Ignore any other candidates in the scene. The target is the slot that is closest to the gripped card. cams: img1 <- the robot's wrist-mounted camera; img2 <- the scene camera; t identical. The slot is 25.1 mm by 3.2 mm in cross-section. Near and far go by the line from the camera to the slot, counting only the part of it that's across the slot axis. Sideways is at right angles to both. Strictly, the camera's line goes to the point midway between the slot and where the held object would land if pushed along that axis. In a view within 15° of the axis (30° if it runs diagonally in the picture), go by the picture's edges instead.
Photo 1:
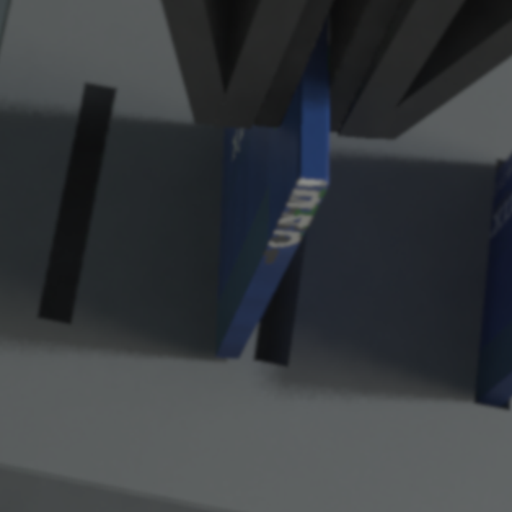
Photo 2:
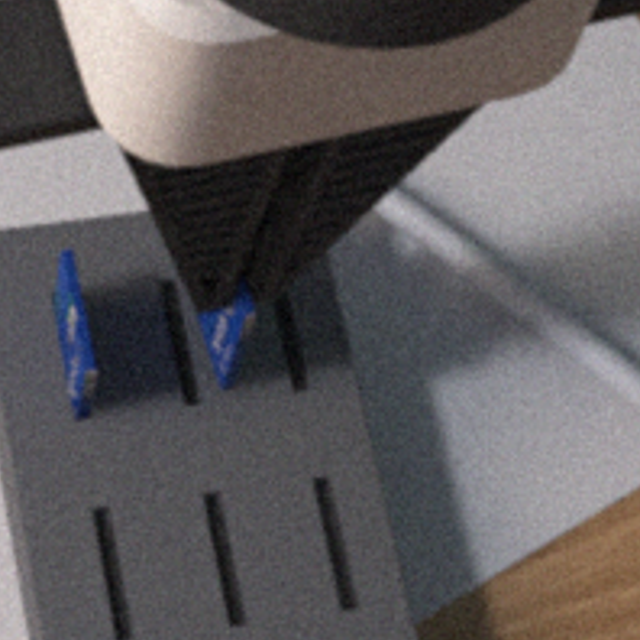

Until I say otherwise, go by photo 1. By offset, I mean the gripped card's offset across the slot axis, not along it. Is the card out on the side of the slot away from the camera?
No
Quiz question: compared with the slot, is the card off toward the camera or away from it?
Toward it
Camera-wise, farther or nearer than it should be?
Nearer
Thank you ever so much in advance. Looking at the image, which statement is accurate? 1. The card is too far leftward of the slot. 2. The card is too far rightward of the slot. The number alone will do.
1
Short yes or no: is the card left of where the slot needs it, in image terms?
Yes
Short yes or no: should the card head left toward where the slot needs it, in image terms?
No
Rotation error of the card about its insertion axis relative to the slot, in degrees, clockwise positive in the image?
-6
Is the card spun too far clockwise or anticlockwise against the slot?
anticlockwise
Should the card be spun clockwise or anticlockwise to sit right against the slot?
clockwise
